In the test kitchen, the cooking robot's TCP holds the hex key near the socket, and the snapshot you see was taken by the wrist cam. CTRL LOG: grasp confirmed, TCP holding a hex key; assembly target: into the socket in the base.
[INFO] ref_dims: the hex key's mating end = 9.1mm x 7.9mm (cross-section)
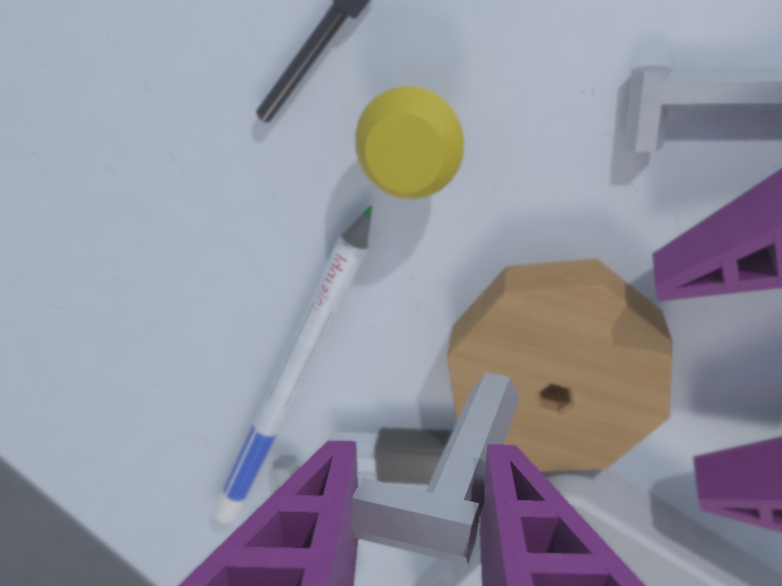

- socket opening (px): (554, 399)
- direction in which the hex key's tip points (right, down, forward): [0.27, -0.50, 0.82]
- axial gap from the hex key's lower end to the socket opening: 51.3 mm
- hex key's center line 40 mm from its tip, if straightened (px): (484, 549)
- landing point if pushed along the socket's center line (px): (505, 276)
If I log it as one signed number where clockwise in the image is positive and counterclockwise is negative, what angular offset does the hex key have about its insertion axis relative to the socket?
-13°
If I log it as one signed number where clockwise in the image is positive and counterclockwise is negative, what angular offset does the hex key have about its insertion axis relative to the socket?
-13°
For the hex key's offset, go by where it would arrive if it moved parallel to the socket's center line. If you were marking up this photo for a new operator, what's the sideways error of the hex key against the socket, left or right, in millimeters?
Left, 12.8 mm
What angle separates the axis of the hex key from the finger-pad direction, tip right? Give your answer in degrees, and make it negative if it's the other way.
16
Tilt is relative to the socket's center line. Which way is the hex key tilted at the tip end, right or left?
Right
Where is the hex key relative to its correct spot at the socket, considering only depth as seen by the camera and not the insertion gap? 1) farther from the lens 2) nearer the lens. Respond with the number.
2
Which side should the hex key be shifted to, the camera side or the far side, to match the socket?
The far side, 36.7 mm.
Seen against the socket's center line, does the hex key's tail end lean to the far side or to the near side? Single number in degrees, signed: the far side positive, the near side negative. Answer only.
-1
